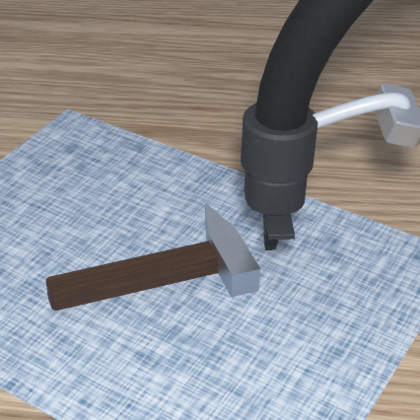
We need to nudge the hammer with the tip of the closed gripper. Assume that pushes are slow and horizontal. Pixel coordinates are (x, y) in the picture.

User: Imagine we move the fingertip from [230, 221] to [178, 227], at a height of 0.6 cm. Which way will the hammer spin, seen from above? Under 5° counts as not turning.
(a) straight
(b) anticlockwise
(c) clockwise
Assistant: b
